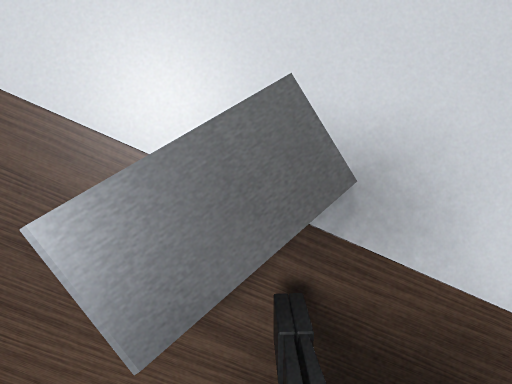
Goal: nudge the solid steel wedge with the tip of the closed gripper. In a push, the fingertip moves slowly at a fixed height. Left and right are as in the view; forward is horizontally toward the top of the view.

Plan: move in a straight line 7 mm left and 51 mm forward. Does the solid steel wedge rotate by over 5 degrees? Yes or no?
Yes

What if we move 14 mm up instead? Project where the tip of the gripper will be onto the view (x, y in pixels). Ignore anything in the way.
[293, 339]
